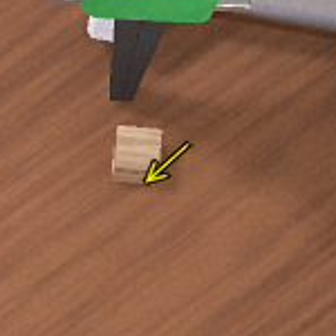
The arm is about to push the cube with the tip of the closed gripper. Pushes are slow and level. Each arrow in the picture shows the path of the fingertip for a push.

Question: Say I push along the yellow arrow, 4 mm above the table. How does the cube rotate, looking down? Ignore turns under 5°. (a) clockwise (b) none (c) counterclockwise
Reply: a
